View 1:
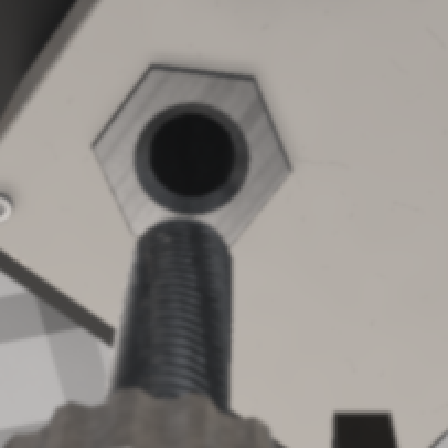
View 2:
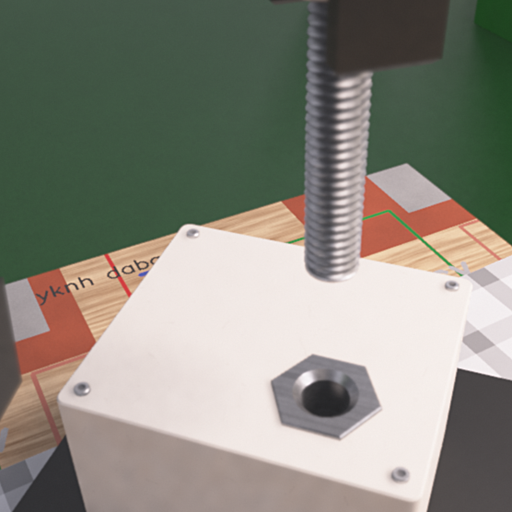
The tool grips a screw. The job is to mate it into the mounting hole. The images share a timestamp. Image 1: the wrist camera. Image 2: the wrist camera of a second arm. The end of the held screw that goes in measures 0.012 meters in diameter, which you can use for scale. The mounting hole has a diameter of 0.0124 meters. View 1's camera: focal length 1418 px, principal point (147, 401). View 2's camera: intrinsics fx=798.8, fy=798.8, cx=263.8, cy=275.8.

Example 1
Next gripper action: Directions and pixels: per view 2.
It's lined up and straight, so push it straight in.
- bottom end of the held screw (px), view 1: (181, 263)
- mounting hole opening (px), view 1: (191, 160)
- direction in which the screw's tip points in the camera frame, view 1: [0.06, -0.44, 0.89]
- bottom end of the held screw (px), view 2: (331, 266)
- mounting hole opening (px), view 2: (325, 392)
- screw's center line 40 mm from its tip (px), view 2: (338, 96)
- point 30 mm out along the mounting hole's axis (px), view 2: (329, 300)
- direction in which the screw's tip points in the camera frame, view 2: [0.02, 0.77, 0.64]
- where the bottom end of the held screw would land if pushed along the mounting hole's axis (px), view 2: (325, 392)
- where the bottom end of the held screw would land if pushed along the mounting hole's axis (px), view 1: (191, 160)
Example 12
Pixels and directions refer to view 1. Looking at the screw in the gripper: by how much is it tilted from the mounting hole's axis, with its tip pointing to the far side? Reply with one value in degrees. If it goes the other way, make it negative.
0
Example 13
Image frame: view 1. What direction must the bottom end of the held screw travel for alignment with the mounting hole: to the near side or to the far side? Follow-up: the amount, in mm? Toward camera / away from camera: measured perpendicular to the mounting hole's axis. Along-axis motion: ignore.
0.0 mm
